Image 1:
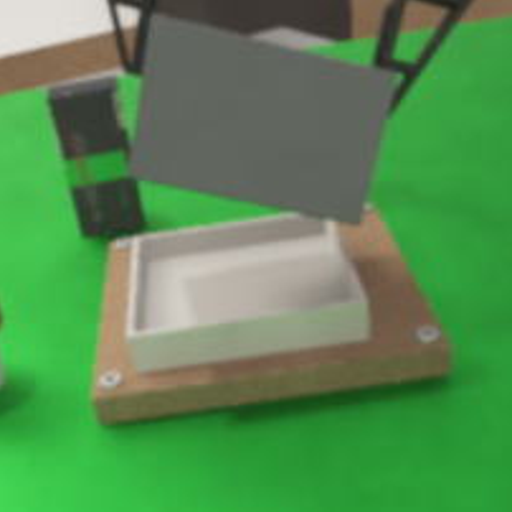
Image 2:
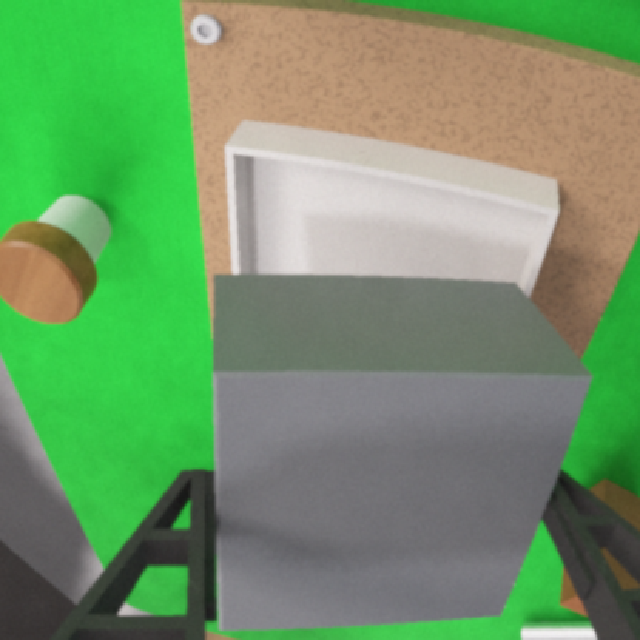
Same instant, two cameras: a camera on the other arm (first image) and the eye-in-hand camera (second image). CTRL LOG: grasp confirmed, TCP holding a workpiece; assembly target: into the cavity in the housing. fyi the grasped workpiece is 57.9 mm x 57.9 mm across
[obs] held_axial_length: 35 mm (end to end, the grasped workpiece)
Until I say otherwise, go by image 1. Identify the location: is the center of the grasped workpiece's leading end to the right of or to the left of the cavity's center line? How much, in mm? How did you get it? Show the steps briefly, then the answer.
Leading end at (236, 196), cavity at (238, 266)
Gap along the axis ≈ 24.3 mm
Pushed straight in, it lands at (246, 277)
Its miss has a component of 6.9 px right
Scale that way ≈ 3.37 px/mm
Offset = 6.9 / 3.37 = 2.0 mm
So: right, 2.0 mm
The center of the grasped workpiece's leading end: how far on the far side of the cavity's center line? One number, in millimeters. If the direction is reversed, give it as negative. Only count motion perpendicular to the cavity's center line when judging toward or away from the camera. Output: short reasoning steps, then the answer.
Image 1: leading end at (236, 196), cavity at (238, 266)
Image 2: leading end at (356, 403), cavity at (373, 296)
Let g be the gap along the axis, d the offset away from image 1's camera, and s the offset to the right in image 1
s ≈ 2.0 mm
In image 1 it looks 18.5 mm out along the axis: 0.9 g + 0.43 d = 18.5
In image 2 it looks 22.1 mm out along the axis: 0.67 g - 0.74 d - 0.06 s = 22.1
Solving: g = 24.4 mm, d = -8.0 mm
So: -8.0
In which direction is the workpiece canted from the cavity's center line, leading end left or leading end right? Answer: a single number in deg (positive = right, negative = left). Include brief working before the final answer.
Leading end at (236, 196)
30 mm back along its center line: (258, 78)
If it were straight, that would be at (221, 79)
The difference has a component of 38.5 px right
At about 3.9 px/mm, that's 38.5 / 3.9 = 9.9 mm
Its rear end leans asin(9.9 / 30) = 19° that way, so its leading end points left
So: -19
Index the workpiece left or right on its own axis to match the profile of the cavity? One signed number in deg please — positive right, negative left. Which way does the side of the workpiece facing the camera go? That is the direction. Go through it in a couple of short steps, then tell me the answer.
Across its leading end, its midline runs from (133, 174) to (335, 217)
Matched to the cavity, that would run from (133, 174) to (335, 217)
So it's rolled about 0°
So: 0
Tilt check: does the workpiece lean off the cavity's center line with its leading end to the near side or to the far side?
near side
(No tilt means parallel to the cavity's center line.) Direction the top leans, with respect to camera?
Away from the camera.
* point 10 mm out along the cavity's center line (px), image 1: (233, 234)
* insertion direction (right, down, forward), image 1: [0.12, 0.78, 0.62]
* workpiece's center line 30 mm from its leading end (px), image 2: (384, 501)
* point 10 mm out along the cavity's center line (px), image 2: (364, 327)
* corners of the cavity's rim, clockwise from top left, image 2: (232, 153), (549, 215), (477, 415), (243, 360)
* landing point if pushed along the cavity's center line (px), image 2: (377, 324)
